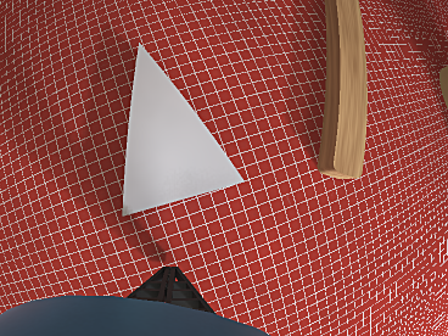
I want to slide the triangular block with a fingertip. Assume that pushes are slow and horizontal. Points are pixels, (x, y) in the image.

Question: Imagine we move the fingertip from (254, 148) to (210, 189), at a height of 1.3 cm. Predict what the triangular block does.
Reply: It slides, and turns clockwise by about 25° (seen from above).
